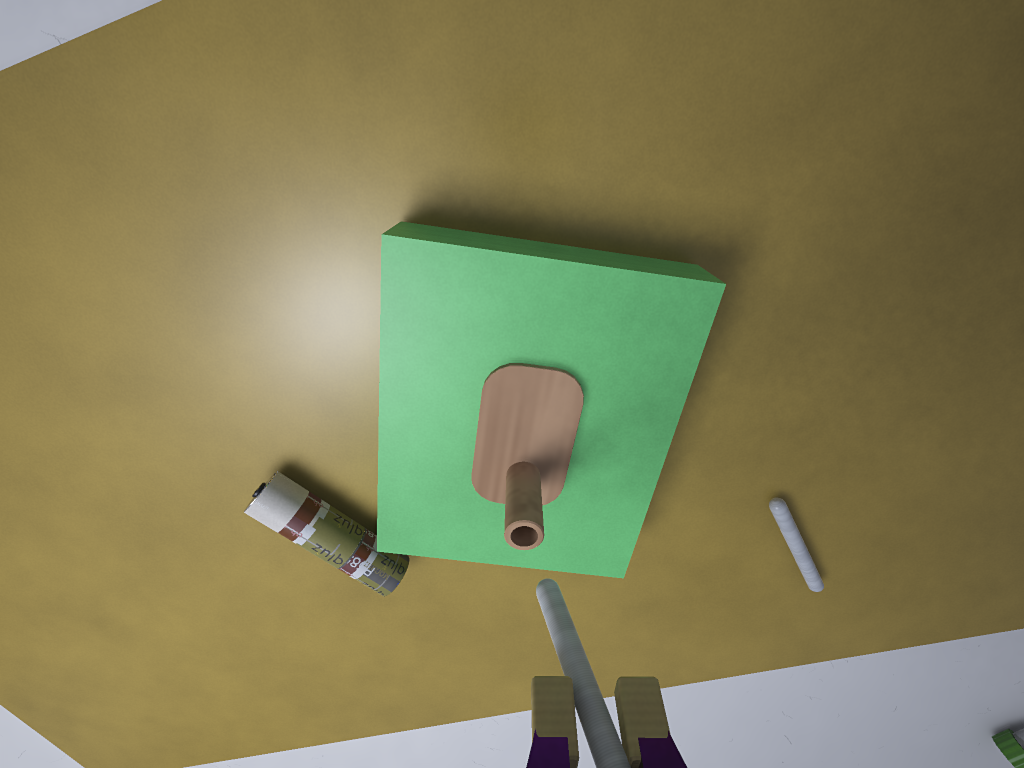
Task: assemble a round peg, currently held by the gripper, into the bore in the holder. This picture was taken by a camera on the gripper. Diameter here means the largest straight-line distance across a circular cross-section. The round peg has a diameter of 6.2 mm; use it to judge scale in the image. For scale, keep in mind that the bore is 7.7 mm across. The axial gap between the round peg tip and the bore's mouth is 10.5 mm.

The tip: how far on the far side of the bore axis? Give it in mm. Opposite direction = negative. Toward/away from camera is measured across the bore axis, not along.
5.7
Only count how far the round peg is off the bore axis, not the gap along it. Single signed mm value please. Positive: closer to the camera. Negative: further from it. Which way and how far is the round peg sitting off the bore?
-5.7
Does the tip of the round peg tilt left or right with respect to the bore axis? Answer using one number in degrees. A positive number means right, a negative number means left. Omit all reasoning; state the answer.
-15
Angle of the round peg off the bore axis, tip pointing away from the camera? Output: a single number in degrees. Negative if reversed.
-5
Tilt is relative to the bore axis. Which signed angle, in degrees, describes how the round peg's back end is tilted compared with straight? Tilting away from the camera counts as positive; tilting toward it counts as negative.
+5°
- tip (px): (544, 581)
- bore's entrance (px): (524, 536)
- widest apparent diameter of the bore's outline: 28 px
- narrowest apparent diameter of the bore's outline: 21 px
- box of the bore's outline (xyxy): [510, 526, 538, 546]
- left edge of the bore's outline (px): (510, 536)
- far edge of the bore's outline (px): (524, 546)
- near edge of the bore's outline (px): (523, 526)
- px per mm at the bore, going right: 3.6
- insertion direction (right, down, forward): [0.01, -0.45, 0.89]
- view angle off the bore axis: 45 degrees
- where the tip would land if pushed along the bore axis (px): (542, 551)
